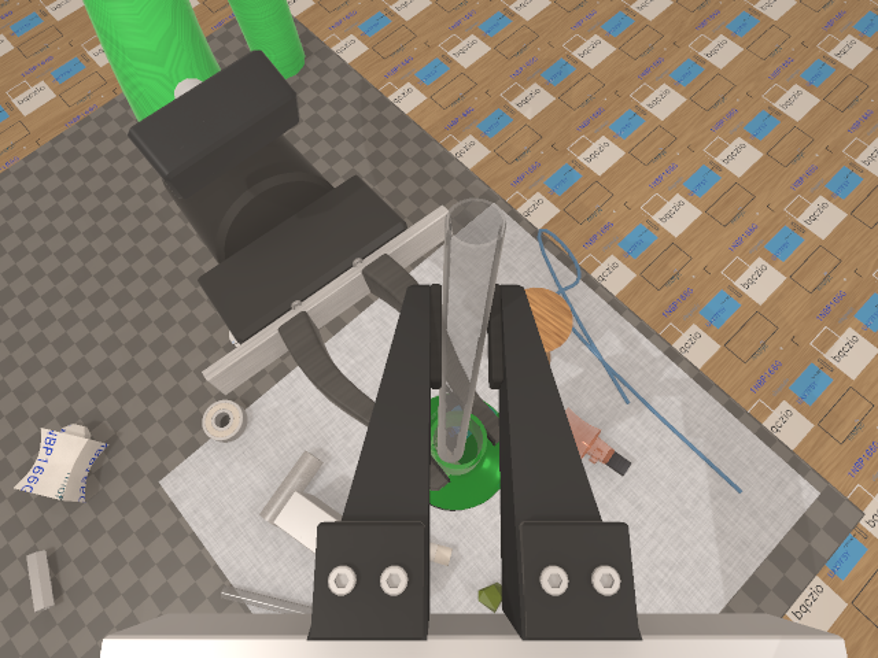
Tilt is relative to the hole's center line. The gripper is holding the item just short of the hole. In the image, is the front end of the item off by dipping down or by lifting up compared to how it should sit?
down
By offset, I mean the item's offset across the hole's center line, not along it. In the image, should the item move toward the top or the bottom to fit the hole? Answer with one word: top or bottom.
top
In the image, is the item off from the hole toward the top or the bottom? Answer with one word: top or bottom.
bottom
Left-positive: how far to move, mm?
-2.9 mm
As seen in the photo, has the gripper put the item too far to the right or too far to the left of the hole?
It has put it too far to the left.
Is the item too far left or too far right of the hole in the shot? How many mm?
Left, 2.9 mm
